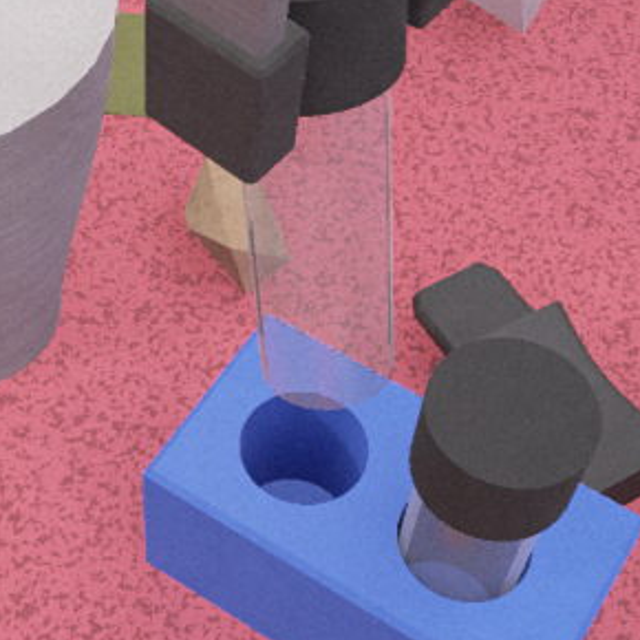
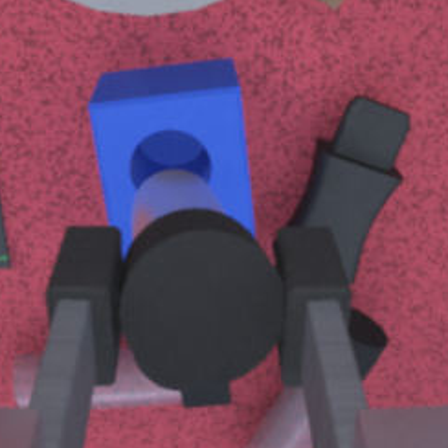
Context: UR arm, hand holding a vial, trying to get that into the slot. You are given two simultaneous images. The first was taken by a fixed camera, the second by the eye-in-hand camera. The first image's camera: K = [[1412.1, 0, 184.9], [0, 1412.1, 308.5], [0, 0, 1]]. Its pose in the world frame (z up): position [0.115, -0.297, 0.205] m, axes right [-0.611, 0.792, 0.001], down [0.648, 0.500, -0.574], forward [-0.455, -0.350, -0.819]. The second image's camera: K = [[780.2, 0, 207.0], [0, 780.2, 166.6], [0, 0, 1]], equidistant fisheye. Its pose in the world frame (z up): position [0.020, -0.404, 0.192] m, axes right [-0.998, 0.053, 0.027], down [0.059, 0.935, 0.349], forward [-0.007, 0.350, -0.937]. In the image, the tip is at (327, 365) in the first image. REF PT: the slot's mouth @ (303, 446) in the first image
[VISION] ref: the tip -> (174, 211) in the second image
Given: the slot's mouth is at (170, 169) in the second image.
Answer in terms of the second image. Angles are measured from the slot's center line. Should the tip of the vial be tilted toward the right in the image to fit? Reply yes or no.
yes
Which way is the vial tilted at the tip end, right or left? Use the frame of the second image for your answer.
Left
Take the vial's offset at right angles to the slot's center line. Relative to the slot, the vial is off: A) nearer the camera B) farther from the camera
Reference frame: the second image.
B
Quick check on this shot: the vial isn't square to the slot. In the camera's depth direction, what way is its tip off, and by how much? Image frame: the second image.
Away from the camera, 12.2°
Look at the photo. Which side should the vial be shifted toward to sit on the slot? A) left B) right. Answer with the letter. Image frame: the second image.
A
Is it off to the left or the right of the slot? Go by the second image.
right
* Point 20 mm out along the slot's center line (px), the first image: (314, 370)
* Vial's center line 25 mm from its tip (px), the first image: (318, 218)
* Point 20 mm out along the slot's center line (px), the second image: (168, 204)
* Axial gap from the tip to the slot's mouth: 21.0 mm
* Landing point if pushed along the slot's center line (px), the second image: (175, 173)
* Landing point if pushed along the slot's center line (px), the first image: (315, 445)
